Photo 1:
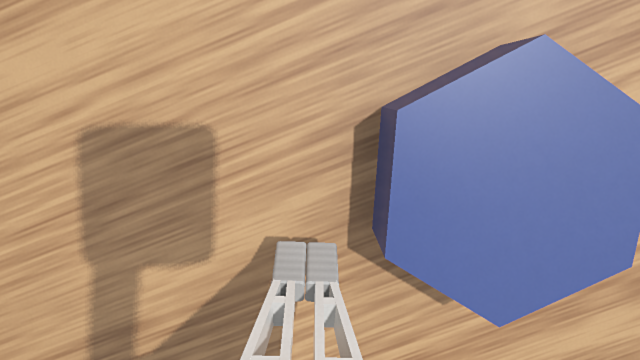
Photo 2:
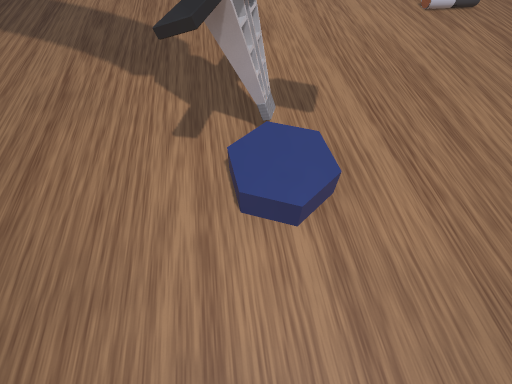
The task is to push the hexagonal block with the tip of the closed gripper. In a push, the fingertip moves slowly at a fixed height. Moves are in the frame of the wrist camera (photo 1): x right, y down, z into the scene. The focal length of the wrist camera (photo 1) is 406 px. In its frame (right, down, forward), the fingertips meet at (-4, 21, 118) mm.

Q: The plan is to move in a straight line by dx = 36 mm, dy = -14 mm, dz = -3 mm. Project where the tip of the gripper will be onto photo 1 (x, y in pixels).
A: (433, 201)

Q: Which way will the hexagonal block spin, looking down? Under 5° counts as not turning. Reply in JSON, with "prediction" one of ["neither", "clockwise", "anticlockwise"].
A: {"prediction": "neither"}
